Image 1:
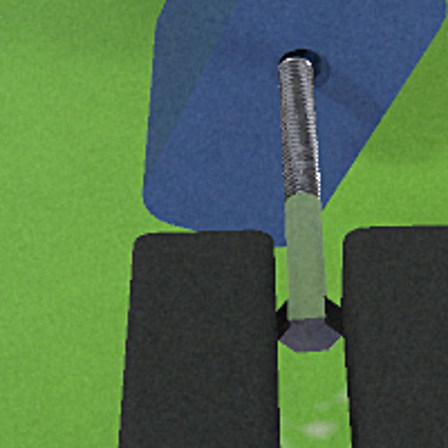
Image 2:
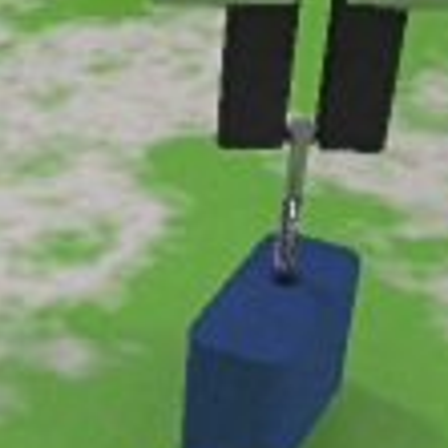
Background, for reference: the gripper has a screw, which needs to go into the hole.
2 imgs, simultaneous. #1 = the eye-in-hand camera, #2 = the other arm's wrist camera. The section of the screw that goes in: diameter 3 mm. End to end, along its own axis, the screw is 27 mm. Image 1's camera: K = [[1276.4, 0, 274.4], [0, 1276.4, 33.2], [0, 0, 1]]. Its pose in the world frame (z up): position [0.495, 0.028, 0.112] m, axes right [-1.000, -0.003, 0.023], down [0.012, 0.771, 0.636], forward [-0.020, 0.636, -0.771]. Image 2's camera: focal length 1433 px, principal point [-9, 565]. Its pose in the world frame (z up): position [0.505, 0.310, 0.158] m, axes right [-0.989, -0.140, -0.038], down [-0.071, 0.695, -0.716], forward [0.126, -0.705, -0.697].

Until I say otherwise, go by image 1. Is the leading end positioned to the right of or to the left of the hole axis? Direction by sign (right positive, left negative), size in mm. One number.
-0.5

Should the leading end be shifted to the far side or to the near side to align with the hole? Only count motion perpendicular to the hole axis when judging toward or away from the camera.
Far side

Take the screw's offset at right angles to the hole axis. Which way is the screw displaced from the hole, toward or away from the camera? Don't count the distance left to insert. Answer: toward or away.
toward

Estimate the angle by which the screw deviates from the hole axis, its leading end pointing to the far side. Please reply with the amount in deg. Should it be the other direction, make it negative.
-8

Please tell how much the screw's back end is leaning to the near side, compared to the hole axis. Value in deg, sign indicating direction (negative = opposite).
-8
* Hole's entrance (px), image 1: [300, 71]
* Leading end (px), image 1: [295, 67]
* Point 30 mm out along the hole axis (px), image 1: [316, 348]
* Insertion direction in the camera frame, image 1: [-0.02, -0.64, 0.77]
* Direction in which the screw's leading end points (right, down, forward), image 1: [-0.03, -0.73, 0.68]
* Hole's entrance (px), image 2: [285, 277]
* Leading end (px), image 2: [282, 264]
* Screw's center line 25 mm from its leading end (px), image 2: [301, 135]
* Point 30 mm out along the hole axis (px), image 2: [306, 106]
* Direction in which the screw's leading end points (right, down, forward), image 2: [0.05, 0.62, 0.78]
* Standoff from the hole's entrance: 1.4 mm
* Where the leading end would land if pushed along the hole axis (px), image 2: [281, 272]
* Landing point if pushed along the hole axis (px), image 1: [294, 57]

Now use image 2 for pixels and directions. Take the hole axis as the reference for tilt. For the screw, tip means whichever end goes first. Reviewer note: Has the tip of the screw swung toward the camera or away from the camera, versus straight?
The tip has swung 7° away from the camera.

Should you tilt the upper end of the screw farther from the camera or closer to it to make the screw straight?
farther
